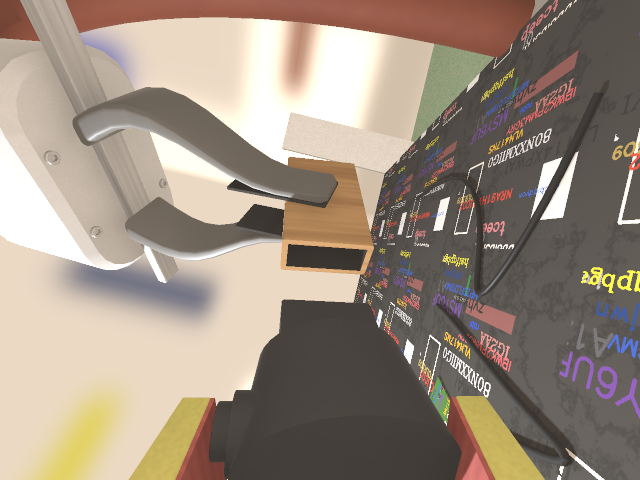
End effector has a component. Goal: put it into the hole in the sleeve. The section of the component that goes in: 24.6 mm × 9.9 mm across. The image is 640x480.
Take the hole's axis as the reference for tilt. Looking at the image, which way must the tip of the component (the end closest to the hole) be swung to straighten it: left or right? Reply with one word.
right
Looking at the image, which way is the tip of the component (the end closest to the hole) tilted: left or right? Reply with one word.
left
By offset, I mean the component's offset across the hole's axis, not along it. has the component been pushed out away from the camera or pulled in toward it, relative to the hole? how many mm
pushed out away from the camera, 3 mm
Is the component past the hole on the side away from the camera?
Yes
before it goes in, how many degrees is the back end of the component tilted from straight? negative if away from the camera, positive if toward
+19°
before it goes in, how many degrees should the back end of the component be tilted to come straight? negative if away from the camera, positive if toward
-19°
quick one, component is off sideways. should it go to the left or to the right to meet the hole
to the right
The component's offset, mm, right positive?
-2 mm
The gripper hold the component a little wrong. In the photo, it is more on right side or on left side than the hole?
Left side
